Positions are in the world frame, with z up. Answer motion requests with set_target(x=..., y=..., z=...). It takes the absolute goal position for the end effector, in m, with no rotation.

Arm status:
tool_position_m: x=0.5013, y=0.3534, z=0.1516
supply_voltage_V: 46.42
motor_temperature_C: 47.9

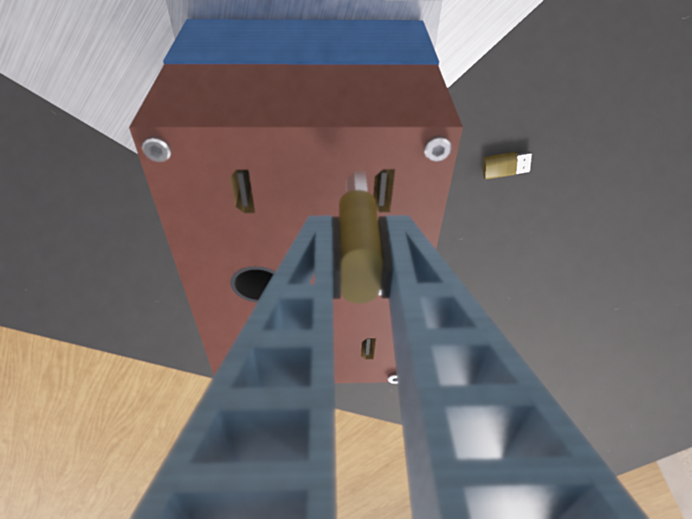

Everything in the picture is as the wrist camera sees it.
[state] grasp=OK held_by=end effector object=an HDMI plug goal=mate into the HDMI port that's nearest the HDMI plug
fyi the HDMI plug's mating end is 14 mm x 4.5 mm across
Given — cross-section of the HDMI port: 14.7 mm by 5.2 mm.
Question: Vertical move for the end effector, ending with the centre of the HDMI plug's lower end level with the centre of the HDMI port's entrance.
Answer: set_target(x=0.5013, y=0.3534, z=0.1439)
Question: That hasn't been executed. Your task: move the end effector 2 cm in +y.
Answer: set_target(x=0.5013, y=0.3734, z=0.1516)
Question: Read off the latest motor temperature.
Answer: 47.9 C
